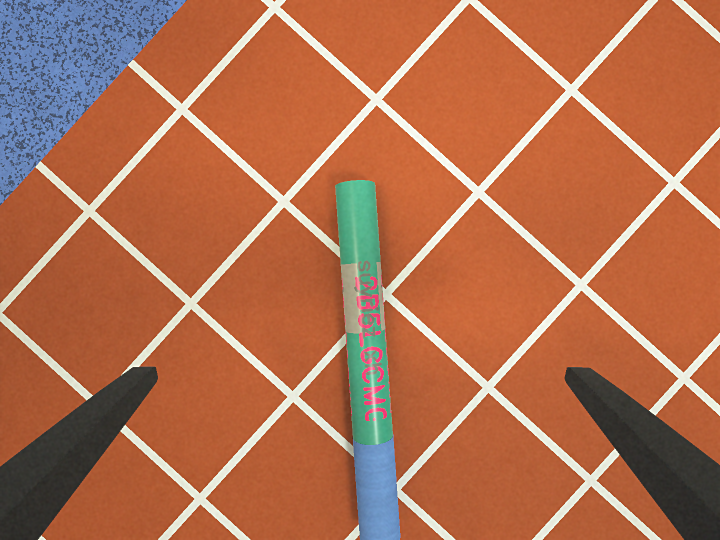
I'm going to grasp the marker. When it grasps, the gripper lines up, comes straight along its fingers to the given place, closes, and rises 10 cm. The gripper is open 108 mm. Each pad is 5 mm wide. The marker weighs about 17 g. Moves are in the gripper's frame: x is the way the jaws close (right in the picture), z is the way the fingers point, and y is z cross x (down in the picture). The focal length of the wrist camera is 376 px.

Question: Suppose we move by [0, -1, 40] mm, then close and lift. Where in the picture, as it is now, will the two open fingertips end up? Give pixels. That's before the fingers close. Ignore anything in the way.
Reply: [212, 305] and [509, 305]

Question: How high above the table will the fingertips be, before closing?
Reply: 21 mm

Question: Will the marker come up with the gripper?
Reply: No.

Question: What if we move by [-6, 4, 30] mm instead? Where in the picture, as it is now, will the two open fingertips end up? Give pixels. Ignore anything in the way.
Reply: [187, 331] and [502, 332]

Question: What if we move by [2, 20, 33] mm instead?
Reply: [220, 365] and [515, 365]

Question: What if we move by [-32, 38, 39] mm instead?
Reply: [143, 395] and [416, 395]
